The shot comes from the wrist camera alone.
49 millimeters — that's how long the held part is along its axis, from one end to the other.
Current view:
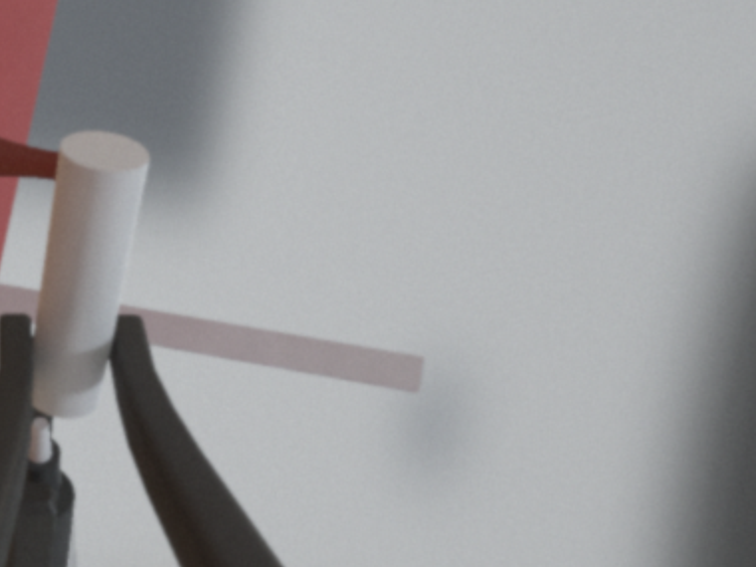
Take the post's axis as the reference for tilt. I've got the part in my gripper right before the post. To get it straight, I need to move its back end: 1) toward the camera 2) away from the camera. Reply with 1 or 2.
1

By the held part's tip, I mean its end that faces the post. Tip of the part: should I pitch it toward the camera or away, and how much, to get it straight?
Away, 10.4°

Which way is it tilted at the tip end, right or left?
left

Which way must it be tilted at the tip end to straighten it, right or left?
right

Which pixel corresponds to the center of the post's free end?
x=40, y=423

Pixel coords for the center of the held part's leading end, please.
x=62, y=394

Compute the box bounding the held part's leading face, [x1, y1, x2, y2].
[25, 371, 99, 420]

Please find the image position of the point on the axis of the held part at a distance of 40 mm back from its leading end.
x=95, y=203

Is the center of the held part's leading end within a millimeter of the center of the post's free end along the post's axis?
no

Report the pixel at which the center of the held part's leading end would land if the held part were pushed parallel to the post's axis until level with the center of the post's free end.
x=60, y=424
